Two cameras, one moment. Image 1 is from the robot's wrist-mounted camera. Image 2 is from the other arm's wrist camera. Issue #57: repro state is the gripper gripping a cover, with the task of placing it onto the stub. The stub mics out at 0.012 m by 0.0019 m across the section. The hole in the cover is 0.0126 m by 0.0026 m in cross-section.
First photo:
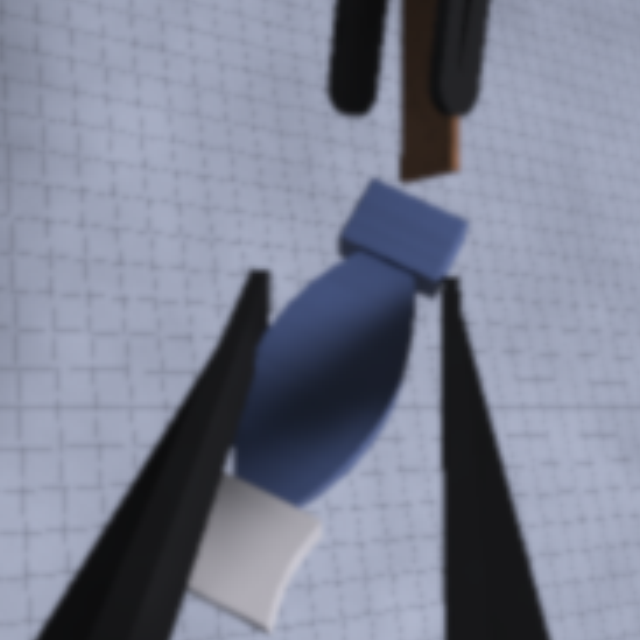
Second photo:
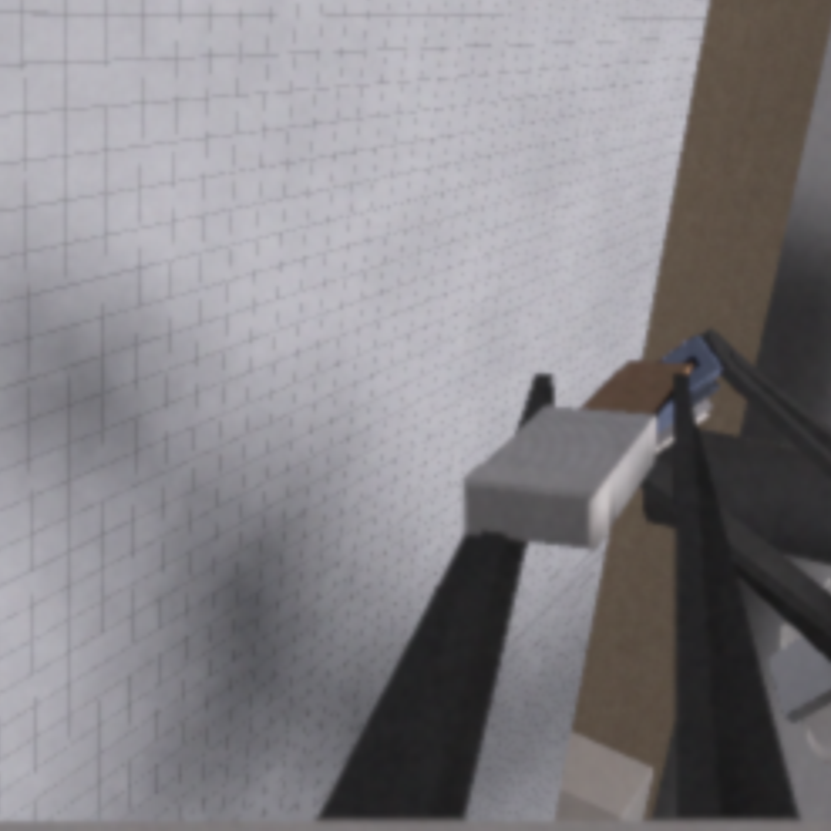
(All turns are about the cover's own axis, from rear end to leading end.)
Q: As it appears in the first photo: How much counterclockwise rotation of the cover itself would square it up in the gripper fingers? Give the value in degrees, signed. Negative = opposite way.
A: 3

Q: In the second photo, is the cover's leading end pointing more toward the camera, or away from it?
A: toward
